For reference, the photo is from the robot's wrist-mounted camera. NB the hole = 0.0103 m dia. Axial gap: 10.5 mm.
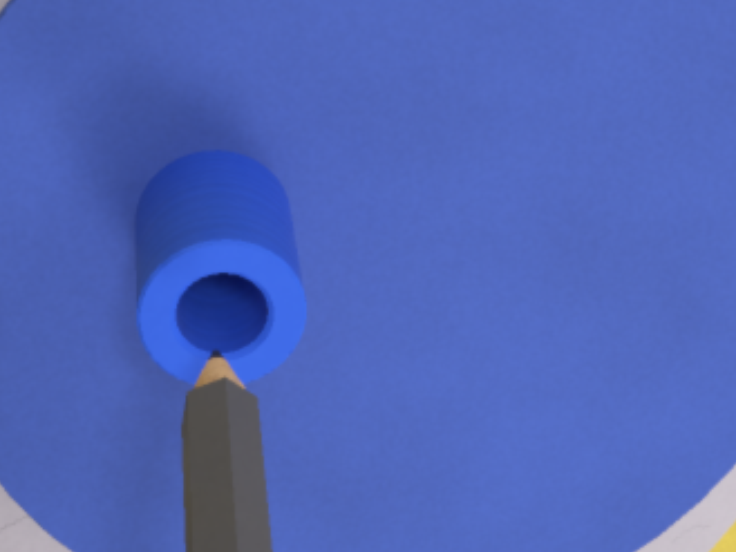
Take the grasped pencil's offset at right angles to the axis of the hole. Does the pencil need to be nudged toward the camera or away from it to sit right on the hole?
Away from it
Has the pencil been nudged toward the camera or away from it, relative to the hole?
Toward it
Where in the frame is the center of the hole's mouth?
(222, 316)
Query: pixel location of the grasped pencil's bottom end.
(215, 353)
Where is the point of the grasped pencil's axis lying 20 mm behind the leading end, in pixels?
(222, 460)
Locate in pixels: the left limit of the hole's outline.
(175, 321)
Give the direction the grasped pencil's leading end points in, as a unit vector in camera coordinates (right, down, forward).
[-0.15, -0.39, 0.91]
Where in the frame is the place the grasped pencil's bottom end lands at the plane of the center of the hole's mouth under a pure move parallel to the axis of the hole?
(211, 304)
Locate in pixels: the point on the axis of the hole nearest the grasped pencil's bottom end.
(226, 365)
